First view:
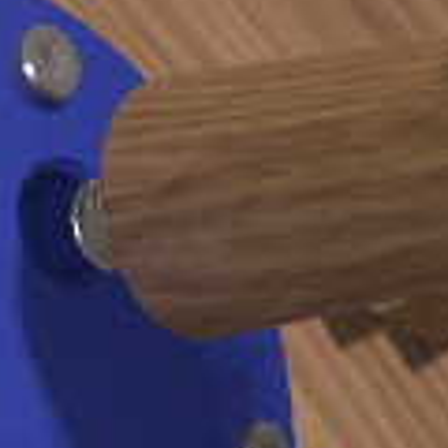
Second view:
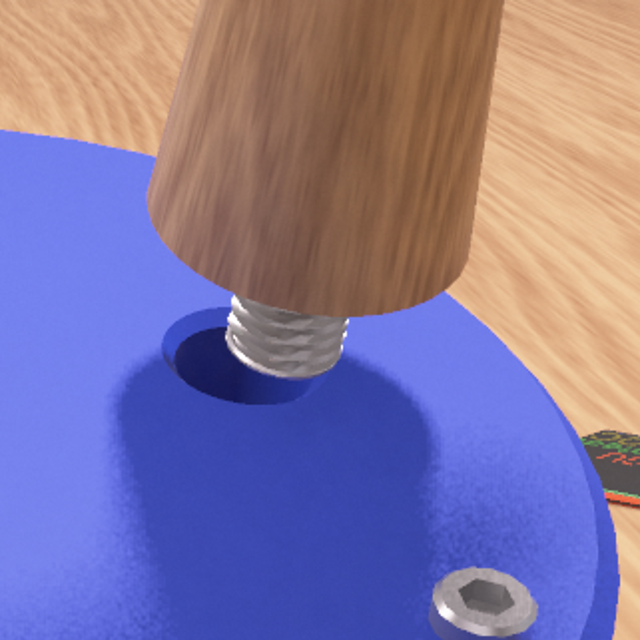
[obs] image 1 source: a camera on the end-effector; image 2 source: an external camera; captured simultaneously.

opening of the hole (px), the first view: (67, 222)
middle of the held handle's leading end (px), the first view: (102, 224)
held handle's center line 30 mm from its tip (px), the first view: (394, 172)
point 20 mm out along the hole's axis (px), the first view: (243, 180)
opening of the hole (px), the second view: (245, 355)
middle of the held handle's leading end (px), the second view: (282, 346)
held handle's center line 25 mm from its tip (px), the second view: (349, 21)
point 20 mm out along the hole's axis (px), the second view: (288, 95)
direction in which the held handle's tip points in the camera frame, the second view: [-0.15, 0.76, 0.63]
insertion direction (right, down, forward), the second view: [-0.13, 0.79, 0.60]
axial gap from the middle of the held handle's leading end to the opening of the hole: 1.7 mm
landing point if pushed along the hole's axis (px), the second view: (279, 367)
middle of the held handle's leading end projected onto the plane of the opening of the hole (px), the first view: (89, 227)
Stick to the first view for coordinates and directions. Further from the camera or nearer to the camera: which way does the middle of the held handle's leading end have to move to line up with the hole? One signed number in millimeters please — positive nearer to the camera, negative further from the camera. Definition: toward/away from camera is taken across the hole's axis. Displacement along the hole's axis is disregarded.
2.3
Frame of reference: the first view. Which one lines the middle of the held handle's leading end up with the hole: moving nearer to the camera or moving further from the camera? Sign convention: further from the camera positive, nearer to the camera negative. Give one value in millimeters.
-2.3
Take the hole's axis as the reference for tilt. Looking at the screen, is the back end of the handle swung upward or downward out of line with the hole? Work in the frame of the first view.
downward
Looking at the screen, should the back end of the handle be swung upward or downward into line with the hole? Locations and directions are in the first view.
upward
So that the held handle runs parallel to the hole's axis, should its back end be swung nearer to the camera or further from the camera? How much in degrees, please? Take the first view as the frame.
nearer, 1°
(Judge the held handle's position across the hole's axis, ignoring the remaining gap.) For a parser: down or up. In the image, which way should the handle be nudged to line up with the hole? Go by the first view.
up
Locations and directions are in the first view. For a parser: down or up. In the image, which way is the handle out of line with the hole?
down
